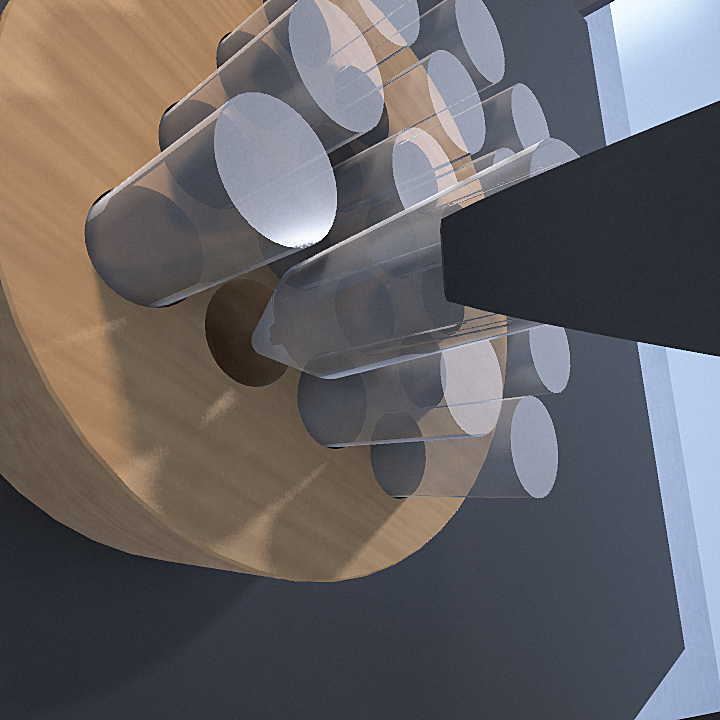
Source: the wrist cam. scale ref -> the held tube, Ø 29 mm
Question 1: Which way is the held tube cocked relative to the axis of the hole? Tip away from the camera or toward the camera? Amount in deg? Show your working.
Tip at (262, 342)
50 mm back along its center line: (395, 292)
If it were straight, that would be at (407, 302)
The difference has a component of 8.1 px toward the camera
At about 2.77 px/mm, that's 8.1 / 2.77 = 2.9 mm
Its tail end leans asin(2.9 / 50) = 3° that way, so its tip points away from the camera
So: away, 3°
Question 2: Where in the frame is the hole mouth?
(252, 332)
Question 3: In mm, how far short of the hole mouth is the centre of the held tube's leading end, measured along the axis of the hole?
2.9 mm
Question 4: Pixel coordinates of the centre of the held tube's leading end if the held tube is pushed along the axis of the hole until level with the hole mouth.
(256, 344)
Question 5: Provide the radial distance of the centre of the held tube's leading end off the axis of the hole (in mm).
3.3 mm
